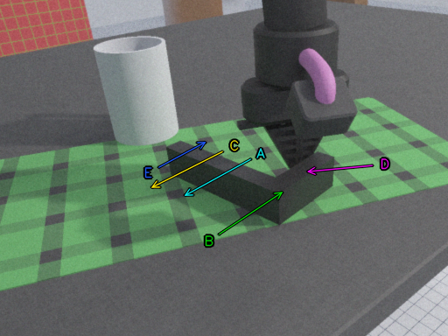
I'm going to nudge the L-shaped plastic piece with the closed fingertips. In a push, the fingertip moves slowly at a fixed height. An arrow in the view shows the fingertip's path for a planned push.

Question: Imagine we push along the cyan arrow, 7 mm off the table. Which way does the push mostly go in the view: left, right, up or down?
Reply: left

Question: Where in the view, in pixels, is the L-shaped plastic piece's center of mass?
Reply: (248, 179)

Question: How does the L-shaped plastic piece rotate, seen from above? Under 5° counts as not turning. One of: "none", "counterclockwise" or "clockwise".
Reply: counterclockwise
